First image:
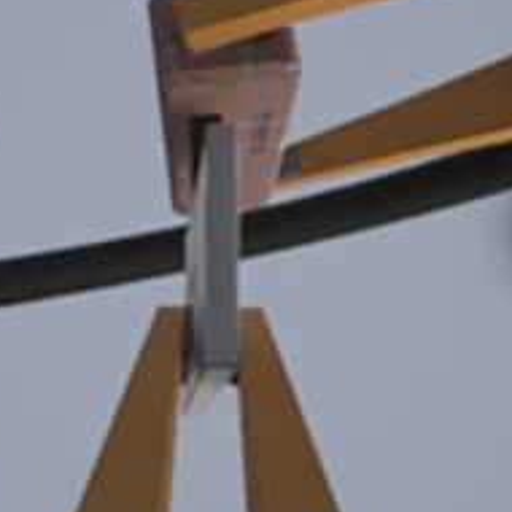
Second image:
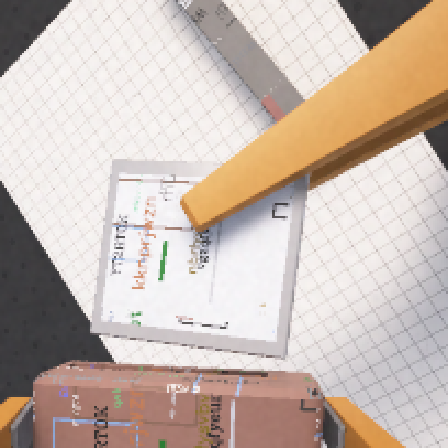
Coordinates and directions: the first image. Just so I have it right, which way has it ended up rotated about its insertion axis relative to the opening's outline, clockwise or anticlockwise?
Clockwise
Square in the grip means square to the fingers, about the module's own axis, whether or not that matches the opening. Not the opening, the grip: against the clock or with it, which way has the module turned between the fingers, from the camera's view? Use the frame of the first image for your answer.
with
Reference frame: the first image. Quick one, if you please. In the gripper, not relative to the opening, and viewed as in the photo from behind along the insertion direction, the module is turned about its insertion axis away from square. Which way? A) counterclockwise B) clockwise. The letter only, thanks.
B
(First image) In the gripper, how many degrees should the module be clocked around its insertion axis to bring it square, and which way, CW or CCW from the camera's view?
6° CCW
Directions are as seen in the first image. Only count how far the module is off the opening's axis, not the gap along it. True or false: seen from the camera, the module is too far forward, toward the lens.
True
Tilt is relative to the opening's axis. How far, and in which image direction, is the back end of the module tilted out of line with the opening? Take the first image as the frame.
8° to the left
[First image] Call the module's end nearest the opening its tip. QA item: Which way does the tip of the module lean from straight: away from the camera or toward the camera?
The tip leans 5° away from the camera.
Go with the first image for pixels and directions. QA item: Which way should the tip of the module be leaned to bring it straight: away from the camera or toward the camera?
The tip should be leaned 5° toward the camera.
